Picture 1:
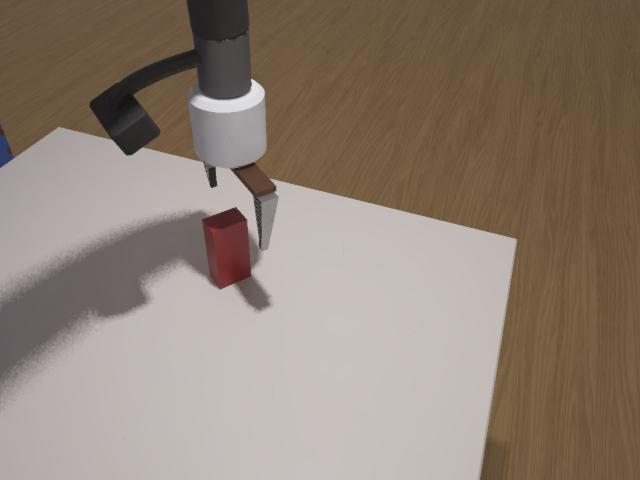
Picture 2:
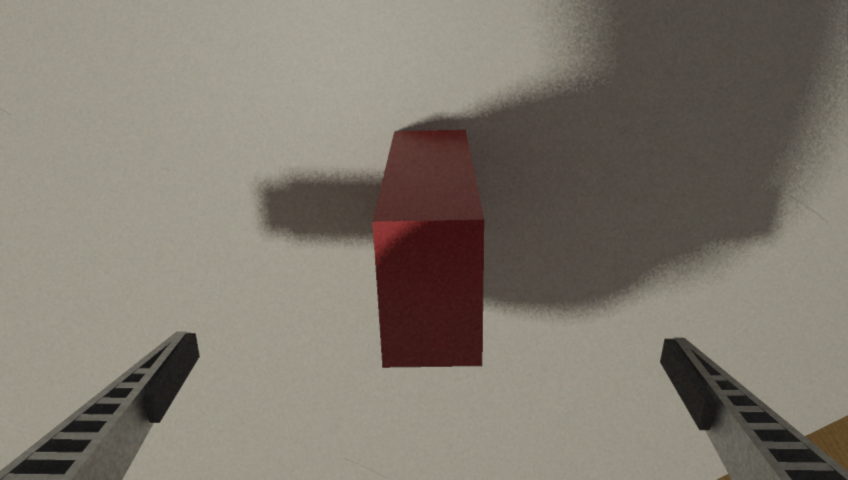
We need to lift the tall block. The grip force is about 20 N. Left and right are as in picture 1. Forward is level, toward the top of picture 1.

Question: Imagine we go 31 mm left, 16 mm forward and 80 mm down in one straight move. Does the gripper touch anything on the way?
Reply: Yes
